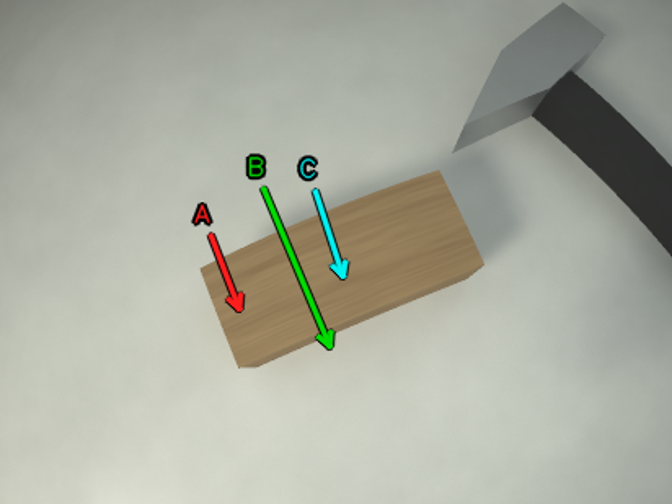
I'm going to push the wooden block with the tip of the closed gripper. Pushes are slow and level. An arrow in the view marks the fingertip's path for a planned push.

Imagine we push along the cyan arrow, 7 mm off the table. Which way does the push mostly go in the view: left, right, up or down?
down

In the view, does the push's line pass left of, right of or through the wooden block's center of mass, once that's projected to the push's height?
Through it

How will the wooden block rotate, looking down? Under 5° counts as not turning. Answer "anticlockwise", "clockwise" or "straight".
straight
